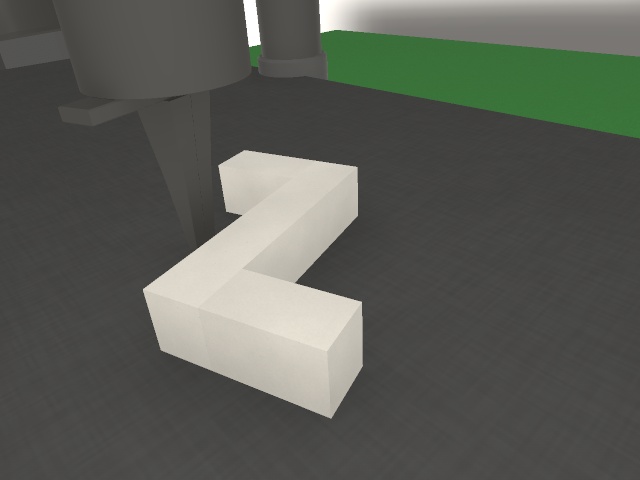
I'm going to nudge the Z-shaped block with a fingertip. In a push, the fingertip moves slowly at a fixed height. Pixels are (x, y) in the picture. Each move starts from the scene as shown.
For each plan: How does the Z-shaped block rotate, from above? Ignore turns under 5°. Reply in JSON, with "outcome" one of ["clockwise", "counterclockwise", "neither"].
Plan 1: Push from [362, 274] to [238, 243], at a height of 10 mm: {"outcome": "neither"}
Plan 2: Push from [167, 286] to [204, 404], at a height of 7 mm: {"outcome": "counterclockwise"}
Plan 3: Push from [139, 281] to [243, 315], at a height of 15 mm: {"outcome": "counterclockwise"}
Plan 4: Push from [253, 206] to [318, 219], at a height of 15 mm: {"outcome": "clockwise"}
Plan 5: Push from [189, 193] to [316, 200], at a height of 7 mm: {"outcome": "clockwise"}
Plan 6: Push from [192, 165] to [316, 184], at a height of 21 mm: {"outcome": "clockwise"}
